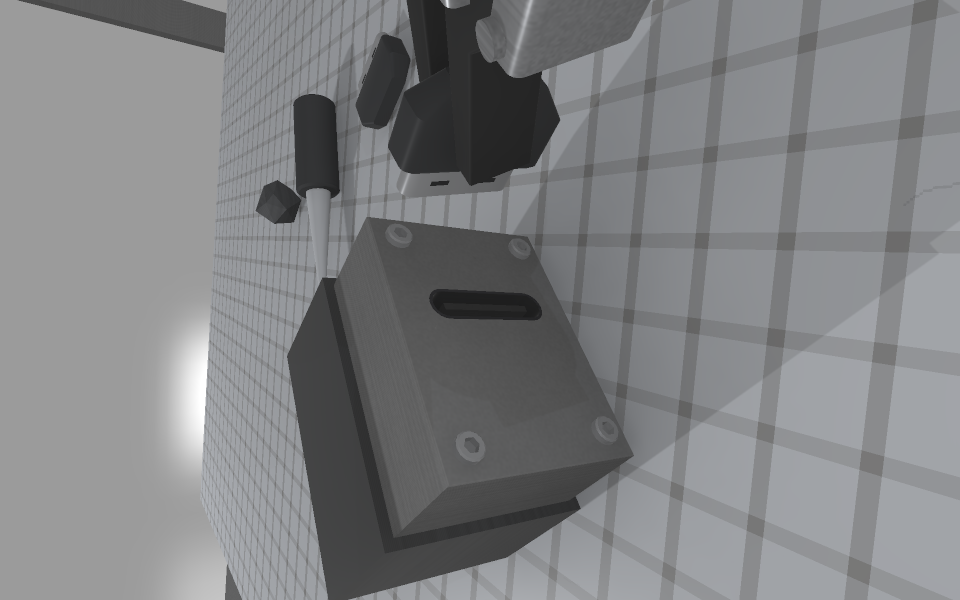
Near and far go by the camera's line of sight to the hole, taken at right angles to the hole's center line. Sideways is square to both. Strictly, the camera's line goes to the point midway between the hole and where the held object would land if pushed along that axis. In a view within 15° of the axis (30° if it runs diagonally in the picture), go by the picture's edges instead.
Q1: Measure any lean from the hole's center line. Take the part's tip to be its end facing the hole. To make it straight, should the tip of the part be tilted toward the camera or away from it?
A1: The tip should be tilted 6° toward the camera.
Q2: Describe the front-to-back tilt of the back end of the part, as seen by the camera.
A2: Leaning toward the camera
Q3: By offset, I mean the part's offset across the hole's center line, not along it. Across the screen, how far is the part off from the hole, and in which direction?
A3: 20.0 mm to the left
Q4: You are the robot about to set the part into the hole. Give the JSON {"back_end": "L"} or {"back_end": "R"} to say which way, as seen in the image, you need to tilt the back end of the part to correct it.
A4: {"back_end": "R"}
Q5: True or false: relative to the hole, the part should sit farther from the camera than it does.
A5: False
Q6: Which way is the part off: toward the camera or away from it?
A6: Away from the camera, 12.2 mm.
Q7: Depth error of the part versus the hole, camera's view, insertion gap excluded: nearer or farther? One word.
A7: farther
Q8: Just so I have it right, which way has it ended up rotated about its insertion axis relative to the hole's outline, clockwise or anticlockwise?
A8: Anticlockwise
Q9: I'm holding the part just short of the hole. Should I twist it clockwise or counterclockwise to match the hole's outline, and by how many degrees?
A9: Clockwise, 9 degrees.
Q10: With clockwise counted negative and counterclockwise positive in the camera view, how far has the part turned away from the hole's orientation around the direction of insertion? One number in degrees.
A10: +9°
